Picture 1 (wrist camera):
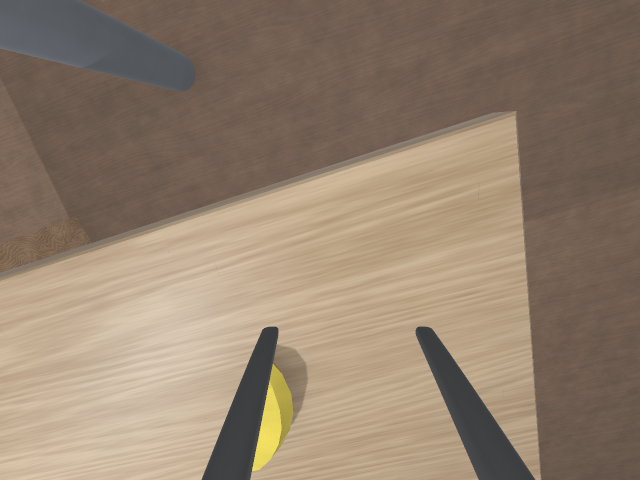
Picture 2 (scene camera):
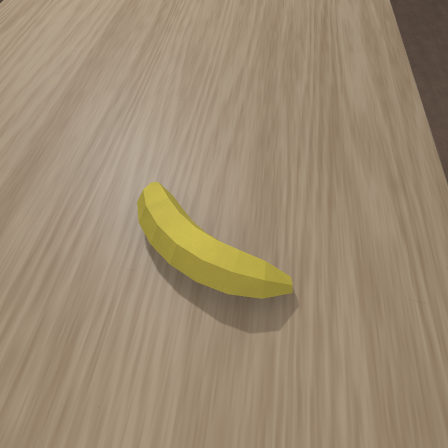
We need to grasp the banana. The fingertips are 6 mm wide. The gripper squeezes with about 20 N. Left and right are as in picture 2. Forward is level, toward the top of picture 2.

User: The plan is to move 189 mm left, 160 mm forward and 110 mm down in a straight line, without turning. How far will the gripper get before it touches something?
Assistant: About 198 mm
